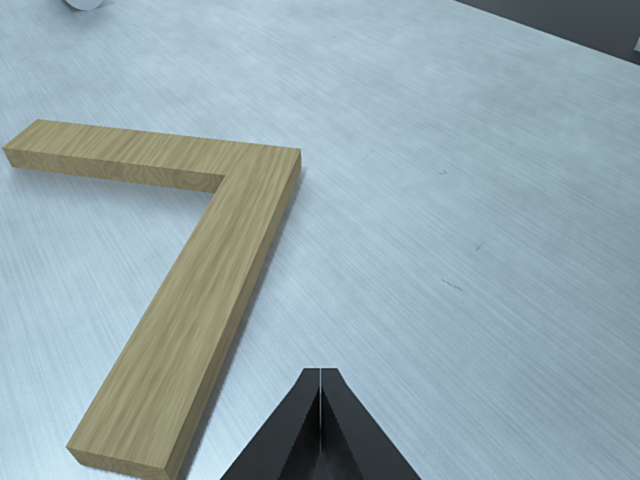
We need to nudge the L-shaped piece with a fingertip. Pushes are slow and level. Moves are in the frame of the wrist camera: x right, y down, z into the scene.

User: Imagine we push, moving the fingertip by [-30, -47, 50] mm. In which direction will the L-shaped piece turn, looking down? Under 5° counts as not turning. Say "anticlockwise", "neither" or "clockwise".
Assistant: neither

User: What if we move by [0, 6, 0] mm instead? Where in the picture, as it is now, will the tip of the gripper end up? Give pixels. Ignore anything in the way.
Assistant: [320, 416]

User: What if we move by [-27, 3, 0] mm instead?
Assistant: [231, 406]

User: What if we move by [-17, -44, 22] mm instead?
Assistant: [271, 248]
